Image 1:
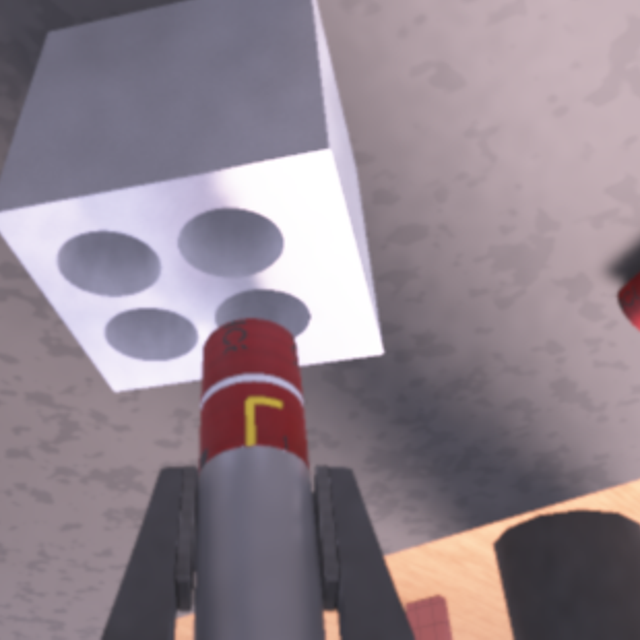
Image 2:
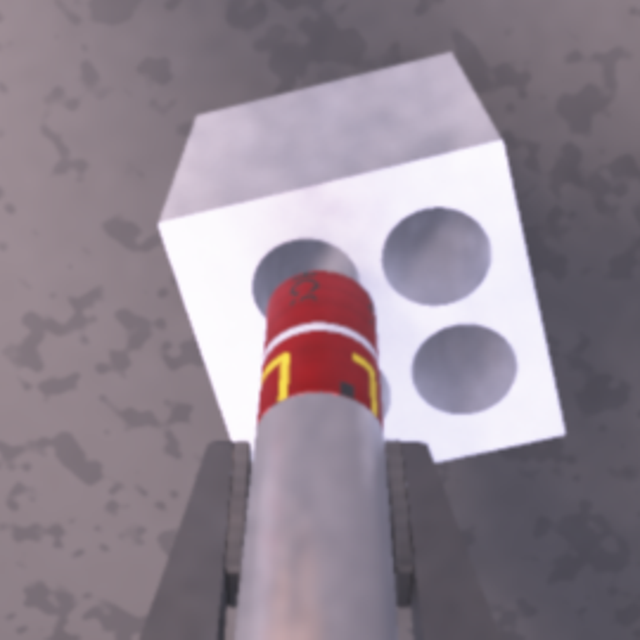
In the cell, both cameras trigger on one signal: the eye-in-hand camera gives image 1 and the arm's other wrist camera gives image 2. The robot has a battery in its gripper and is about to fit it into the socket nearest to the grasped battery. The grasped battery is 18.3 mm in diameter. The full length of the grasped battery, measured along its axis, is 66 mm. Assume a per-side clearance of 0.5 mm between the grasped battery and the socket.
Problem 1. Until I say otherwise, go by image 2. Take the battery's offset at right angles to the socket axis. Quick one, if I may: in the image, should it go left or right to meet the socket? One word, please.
left

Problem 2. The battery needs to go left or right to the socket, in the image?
Left

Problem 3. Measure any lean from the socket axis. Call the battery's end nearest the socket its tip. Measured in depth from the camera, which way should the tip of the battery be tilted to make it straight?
Away from the camera

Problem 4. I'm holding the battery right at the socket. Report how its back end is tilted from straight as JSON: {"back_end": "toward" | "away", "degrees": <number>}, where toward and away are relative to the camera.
{"back_end": "away", "degrees": 8}
